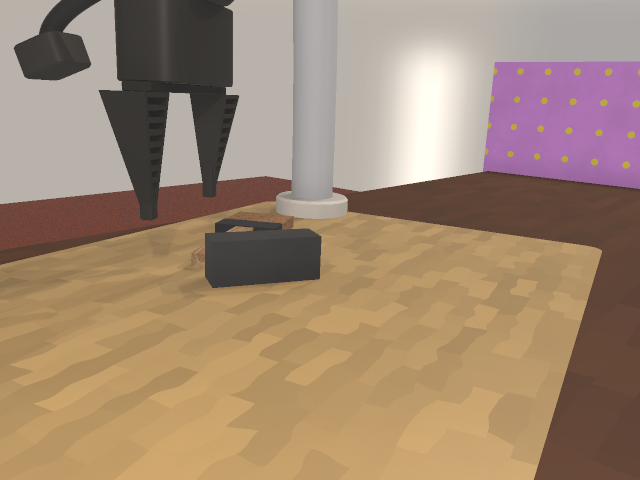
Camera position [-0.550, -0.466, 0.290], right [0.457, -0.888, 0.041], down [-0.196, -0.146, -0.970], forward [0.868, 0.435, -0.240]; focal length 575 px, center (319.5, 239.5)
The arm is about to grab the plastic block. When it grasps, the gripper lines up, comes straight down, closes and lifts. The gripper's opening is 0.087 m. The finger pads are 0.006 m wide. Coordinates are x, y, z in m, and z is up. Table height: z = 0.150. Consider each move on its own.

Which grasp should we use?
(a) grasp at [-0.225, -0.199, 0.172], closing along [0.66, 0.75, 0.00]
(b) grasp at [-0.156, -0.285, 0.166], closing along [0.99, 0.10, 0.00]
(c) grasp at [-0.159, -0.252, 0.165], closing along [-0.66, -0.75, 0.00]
(c)

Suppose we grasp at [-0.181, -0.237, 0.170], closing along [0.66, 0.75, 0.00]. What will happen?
It's held firmly, and lifts cleanly.

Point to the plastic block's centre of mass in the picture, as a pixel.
[263, 256]

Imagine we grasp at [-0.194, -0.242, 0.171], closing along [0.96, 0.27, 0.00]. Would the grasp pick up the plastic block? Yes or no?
Yes

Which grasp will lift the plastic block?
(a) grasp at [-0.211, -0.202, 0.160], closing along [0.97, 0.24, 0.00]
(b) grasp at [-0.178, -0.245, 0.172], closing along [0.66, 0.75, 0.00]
(b)

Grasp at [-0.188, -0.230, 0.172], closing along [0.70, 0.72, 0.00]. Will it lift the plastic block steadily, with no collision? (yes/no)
yes

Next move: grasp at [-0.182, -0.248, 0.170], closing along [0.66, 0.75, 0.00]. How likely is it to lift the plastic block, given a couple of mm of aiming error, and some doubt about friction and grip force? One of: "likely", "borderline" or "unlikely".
likely
